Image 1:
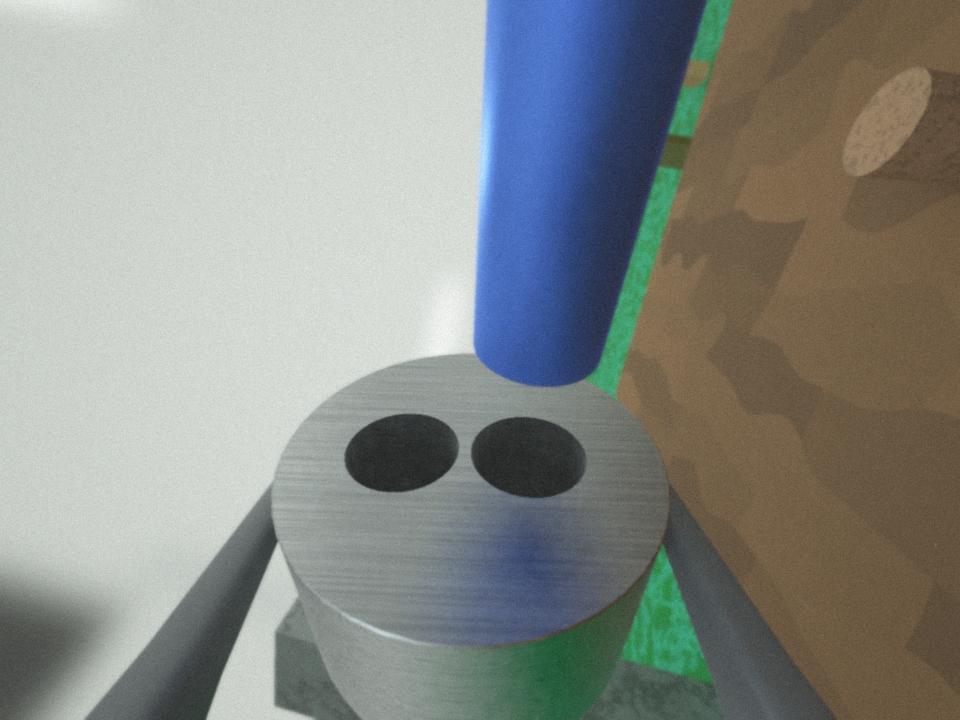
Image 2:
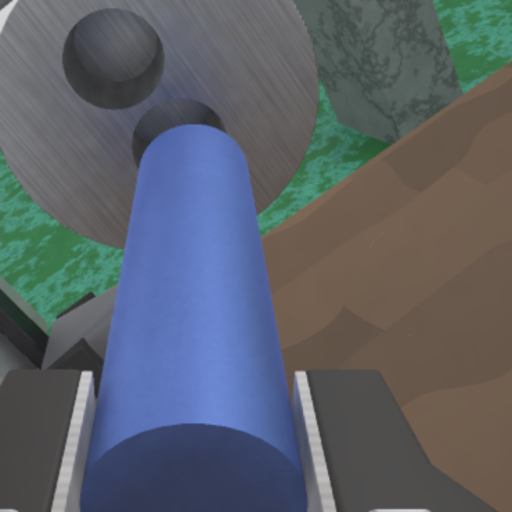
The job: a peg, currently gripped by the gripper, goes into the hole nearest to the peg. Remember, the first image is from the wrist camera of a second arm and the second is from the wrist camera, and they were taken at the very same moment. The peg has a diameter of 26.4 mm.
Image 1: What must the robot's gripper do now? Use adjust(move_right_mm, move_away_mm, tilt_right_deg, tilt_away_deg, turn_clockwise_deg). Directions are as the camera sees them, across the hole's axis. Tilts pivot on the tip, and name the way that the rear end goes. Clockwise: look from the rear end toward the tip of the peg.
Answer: adjust(0.3, -1.3, -3, 8, 0)
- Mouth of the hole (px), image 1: (527, 452)
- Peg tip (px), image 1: (536, 343)
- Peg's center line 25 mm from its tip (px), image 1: (555, 225)
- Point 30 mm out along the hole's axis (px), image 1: (538, 342)
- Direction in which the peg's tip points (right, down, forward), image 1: [-0.03, 0.77, 0.63]
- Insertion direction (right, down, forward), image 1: [0.00, 0.86, 0.51]
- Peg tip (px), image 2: (193, 175)
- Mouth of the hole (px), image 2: (180, 145)
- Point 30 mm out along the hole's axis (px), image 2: (190, 180)
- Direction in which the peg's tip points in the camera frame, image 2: [0.00, -0.40, 0.92]
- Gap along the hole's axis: 29.0 mm
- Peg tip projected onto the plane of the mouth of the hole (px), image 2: (183, 142)
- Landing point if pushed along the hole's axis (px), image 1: (527, 448)
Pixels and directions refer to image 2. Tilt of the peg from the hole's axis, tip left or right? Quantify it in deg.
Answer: 7° right
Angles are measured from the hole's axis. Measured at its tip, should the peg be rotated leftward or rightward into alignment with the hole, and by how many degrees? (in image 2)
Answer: Leftward, 7°
